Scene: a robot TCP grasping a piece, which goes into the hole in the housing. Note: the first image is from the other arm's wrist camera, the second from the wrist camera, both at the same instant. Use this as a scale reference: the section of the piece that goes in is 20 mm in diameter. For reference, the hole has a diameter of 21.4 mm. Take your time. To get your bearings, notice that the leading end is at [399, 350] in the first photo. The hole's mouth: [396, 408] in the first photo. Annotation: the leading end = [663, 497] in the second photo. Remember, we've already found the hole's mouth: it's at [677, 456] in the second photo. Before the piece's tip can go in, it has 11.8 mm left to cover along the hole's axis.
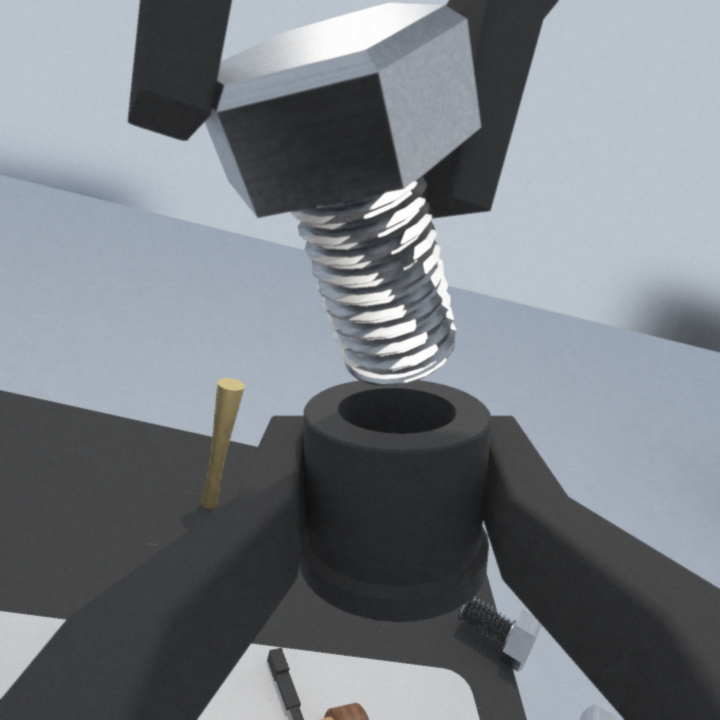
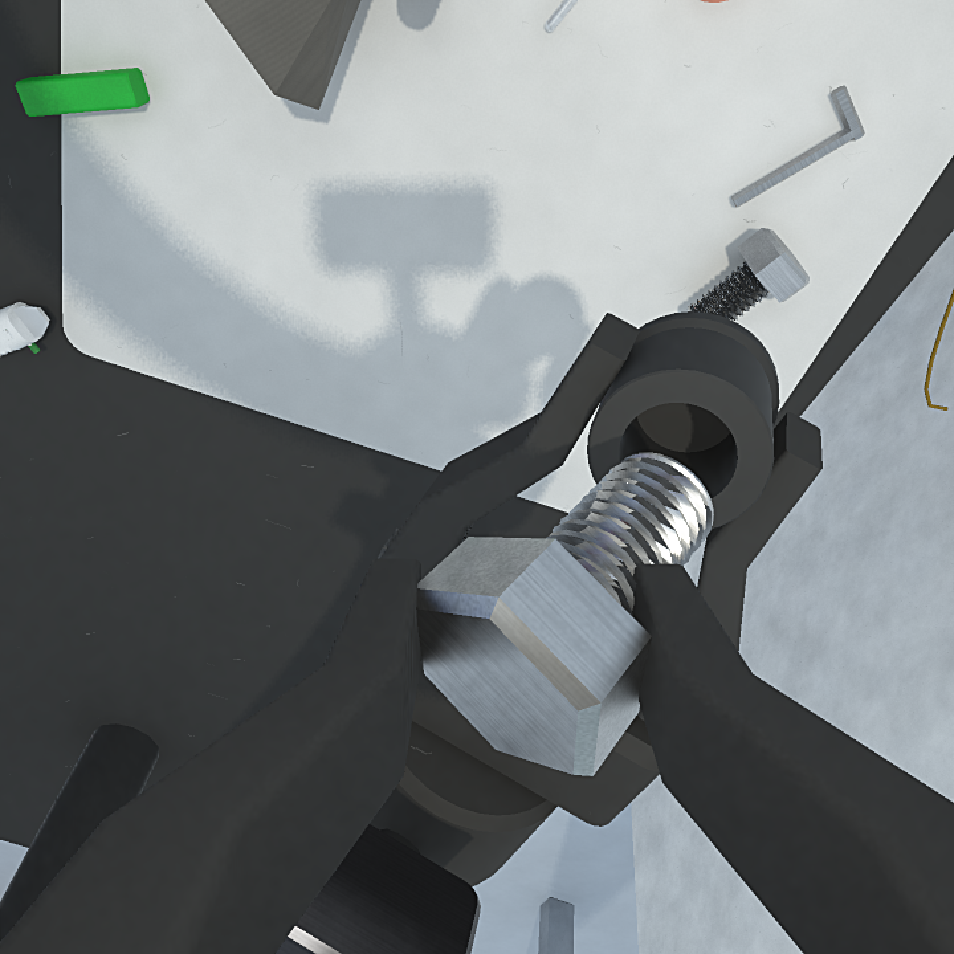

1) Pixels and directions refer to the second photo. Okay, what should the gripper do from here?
Swing the piece's tail end 20.9° right and 13.1° toward the camera, pivoting on its leading end. Shift the piece 0.9 mm right and 2.5 mm toward the camera. Then guide it straight in.
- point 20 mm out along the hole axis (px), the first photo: [400, 299]
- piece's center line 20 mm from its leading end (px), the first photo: [372, 246]
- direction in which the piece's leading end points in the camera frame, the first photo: [0.25, 0.77, 0.59]
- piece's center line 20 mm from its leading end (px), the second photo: [602, 566]
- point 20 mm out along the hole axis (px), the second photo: [666, 509]
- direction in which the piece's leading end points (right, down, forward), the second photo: [0.62, -0.53, 0.57]
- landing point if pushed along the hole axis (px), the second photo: [669, 467]
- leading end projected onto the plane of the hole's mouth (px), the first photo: [397, 414]
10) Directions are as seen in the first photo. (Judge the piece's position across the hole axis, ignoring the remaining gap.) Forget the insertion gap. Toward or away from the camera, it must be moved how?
Away from the camera
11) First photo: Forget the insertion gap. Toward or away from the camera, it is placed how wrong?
Too much toward the camera
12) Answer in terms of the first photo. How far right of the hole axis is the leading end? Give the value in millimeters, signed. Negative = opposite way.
0.2
